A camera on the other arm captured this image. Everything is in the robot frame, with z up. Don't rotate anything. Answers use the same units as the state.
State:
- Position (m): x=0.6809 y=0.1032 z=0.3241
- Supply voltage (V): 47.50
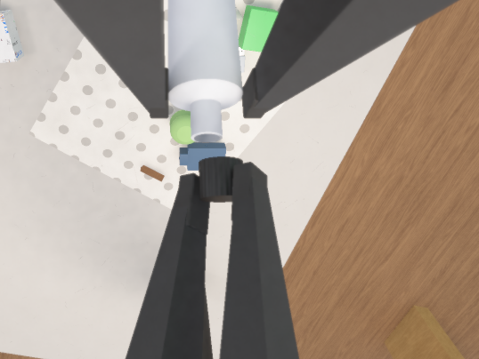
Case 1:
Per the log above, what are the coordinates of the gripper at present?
x=0.6809 y=0.1032 z=0.3241
